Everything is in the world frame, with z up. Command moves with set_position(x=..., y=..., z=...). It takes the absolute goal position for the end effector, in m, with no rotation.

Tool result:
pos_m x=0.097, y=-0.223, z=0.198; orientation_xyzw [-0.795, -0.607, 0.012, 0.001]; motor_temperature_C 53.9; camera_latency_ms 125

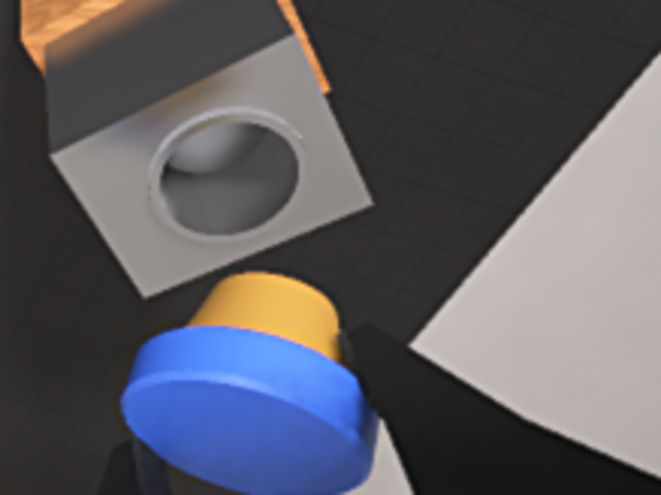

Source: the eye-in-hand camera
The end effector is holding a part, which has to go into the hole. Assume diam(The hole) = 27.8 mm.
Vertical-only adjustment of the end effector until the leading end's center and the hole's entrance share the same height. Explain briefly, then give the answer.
Now at x=0.097, y=-0.223, z=0.198
Move by x=0.000, y=0.000, z=-0.040
x: 0.097 + 0.000 = 0.097
y: -0.223 + 0.000 = -0.223
z: 0.198 - 0.040 = 0.158
Answer: set_position(x=0.097, y=-0.223, z=0.158)
